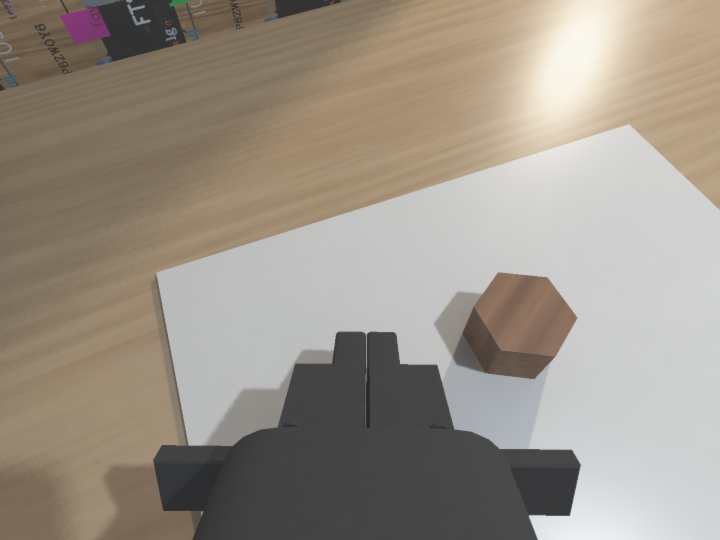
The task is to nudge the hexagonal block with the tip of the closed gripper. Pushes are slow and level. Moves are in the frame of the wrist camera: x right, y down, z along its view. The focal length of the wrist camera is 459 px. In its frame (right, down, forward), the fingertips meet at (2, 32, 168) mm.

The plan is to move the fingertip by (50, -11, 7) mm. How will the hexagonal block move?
It slides along with almost no turn.

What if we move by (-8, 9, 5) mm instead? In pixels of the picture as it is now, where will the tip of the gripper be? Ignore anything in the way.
(345, 379)
